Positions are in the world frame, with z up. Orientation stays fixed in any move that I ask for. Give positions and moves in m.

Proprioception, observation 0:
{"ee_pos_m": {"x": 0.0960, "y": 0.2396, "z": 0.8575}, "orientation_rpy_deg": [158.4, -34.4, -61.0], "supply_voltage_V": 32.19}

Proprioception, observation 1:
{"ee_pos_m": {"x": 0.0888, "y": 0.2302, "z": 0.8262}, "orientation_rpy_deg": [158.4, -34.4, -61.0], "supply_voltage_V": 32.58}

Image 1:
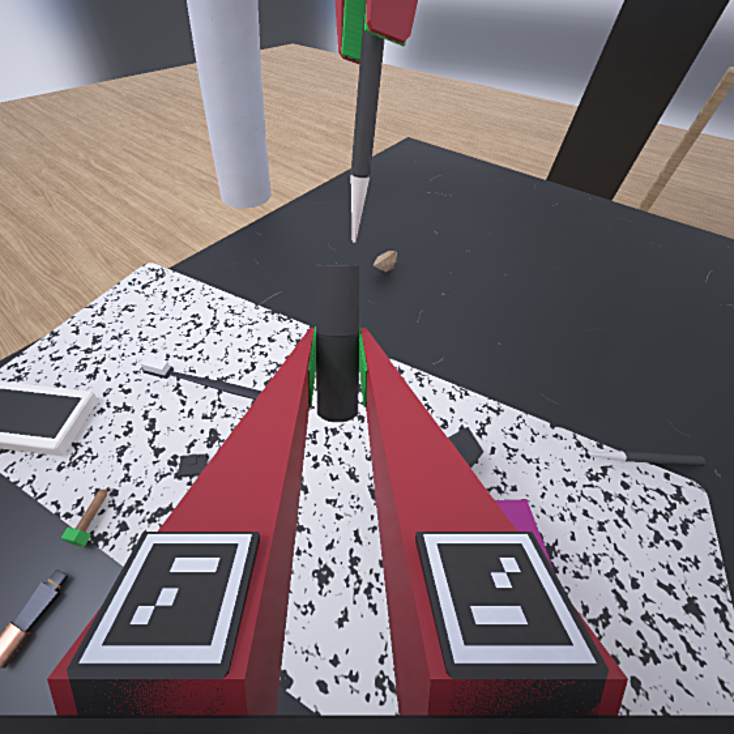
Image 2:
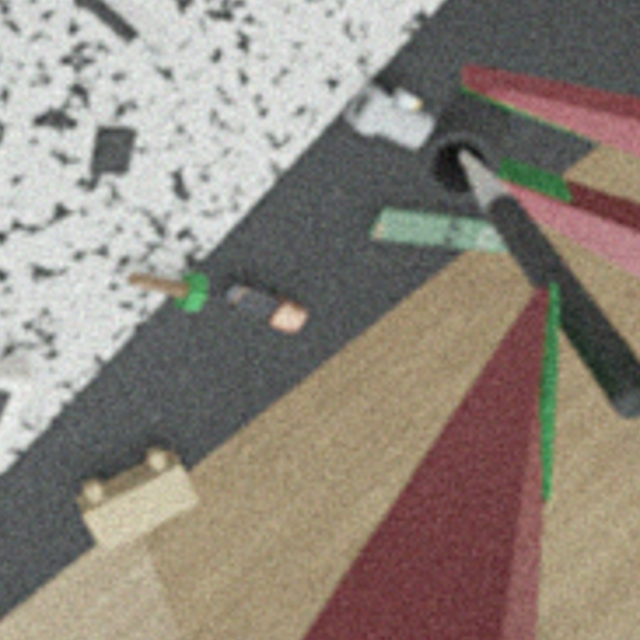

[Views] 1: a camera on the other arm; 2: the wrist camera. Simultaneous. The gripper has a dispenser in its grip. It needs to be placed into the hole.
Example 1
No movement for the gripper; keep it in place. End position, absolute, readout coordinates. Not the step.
{"x": 0.0888, "y": 0.2302, "z": 0.8262}
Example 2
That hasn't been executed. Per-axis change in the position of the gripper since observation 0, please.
{"x": -0.0072, "y": -0.0094, "z": -0.0313}
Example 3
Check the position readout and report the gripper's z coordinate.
0.8262 m
